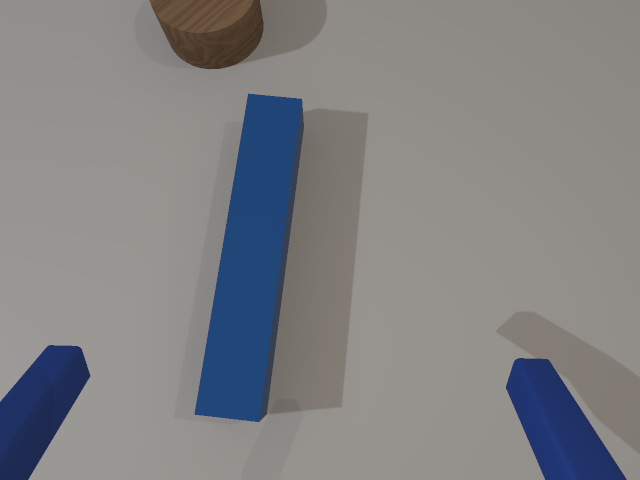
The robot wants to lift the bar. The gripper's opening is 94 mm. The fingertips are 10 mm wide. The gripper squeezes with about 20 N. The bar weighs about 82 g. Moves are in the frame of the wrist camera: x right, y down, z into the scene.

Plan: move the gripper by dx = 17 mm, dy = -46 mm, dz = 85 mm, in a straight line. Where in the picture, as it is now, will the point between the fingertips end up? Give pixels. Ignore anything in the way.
(348, 197)

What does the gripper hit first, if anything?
Nothing
